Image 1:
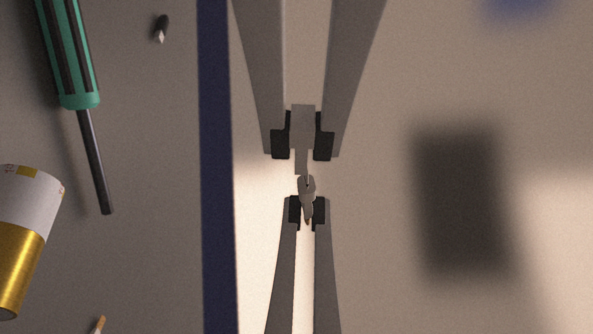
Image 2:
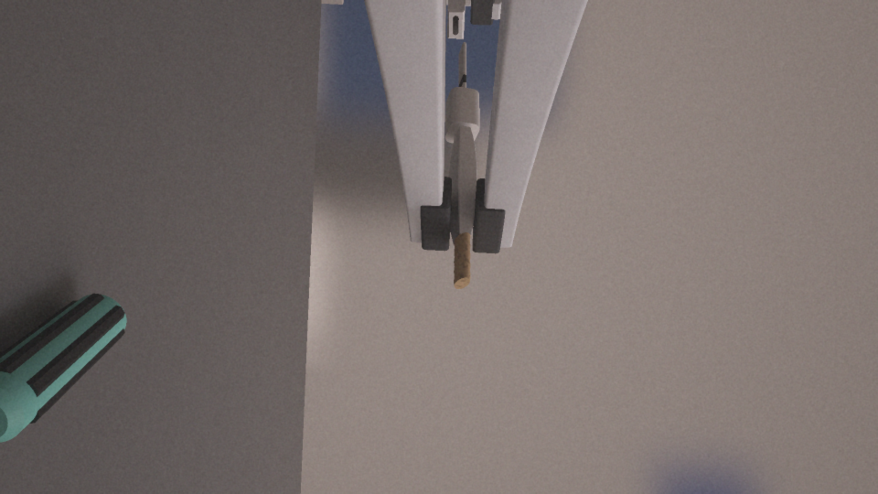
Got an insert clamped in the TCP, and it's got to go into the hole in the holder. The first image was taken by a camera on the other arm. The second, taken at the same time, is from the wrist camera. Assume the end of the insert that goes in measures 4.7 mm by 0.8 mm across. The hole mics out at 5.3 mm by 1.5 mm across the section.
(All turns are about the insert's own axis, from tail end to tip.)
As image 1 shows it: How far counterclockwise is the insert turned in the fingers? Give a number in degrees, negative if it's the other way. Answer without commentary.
14
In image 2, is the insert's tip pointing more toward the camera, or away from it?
away
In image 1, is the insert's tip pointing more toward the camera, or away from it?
toward
